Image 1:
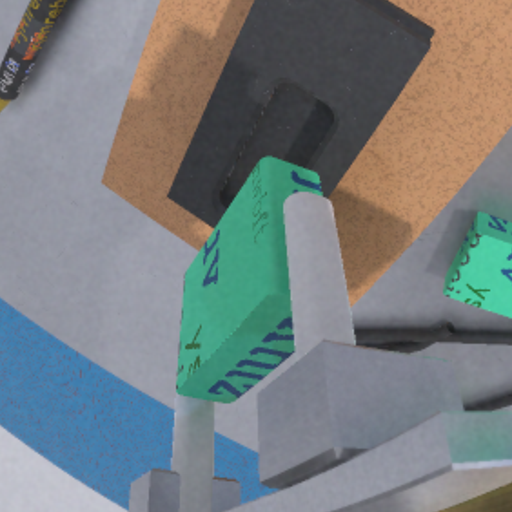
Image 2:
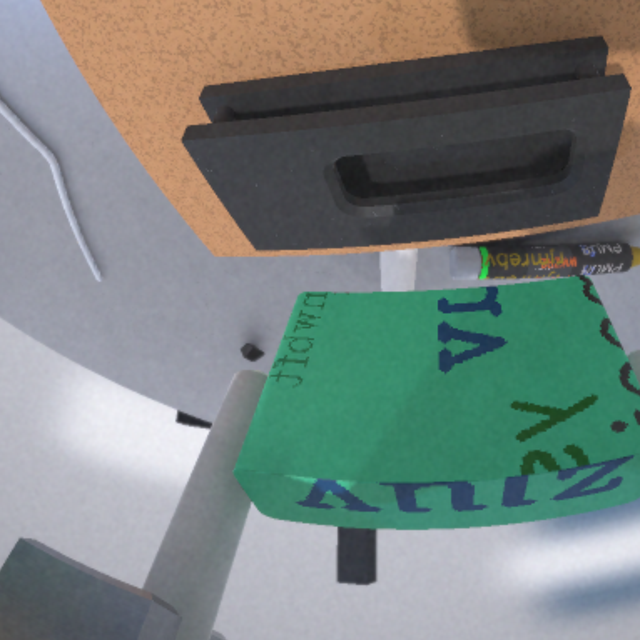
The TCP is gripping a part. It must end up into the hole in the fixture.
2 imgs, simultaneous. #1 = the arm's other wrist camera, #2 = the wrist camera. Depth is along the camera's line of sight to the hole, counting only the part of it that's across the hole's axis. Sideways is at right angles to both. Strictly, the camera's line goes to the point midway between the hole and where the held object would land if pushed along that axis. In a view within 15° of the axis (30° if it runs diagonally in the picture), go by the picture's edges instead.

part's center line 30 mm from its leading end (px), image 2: [450, 467]
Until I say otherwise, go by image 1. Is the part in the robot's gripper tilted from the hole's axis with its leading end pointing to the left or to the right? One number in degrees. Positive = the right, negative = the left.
-26
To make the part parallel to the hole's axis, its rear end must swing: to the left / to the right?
left
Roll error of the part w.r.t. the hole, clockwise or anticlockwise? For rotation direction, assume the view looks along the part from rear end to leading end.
clockwise
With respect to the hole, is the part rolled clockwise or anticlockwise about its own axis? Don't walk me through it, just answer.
clockwise
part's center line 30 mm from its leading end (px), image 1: [247, 334]
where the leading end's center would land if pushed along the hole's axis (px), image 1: [292, 164]
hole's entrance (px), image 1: [269, 164]
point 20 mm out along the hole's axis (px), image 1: [243, 197]
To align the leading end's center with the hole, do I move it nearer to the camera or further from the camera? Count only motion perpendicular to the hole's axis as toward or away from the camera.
further
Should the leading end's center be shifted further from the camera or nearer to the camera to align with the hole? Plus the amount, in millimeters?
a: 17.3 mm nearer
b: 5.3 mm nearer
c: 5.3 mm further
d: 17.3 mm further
c
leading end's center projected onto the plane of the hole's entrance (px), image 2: [433, 164]
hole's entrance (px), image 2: [457, 179]
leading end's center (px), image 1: [245, 231]
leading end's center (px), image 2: [445, 321]
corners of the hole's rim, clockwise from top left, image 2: [327, 164], [581, 132], [571, 187], [348, 214]
